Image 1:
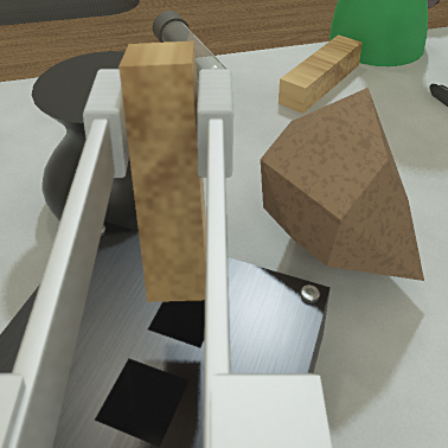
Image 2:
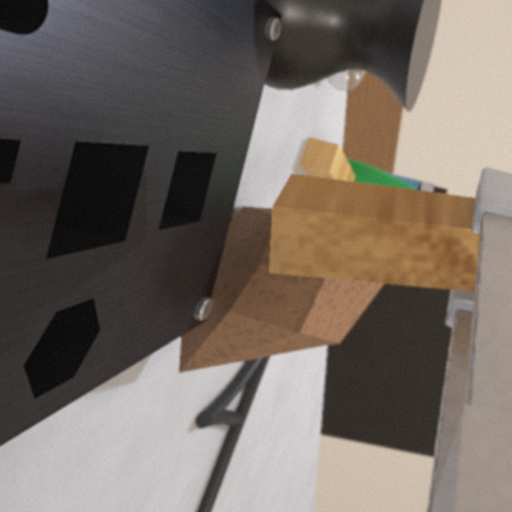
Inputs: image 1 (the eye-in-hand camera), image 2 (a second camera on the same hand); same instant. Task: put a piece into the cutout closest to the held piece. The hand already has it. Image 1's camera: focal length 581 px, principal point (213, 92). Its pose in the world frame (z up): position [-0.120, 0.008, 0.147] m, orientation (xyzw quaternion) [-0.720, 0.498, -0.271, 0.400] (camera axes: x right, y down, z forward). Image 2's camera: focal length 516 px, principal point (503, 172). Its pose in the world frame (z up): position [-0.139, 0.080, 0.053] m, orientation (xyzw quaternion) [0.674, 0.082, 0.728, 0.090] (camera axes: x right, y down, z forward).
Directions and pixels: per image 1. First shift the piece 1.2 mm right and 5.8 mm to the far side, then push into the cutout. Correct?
Not yet. Swing the piece's back end 10 deg to the near side, pivoting on its tip. Roll it 21 deg clockwise, as seen from its back end. Then make that move, and push it straight in.
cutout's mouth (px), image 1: (185, 315)
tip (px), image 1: (179, 280)
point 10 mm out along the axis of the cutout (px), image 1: (184, 293)
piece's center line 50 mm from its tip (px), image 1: (164, 118)
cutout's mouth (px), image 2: (189, 188)
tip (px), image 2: (280, 221)
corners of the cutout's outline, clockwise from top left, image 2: (177, 150), (217, 152), (199, 221), (158, 230)
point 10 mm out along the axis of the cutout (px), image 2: (233, 199)
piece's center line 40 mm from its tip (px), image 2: (458, 241)
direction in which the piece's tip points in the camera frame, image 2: [-0.97, -0.14, -0.21]
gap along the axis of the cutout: 23.1 mm
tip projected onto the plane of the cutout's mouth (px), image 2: (174, 196)
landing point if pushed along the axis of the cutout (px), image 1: (182, 332)
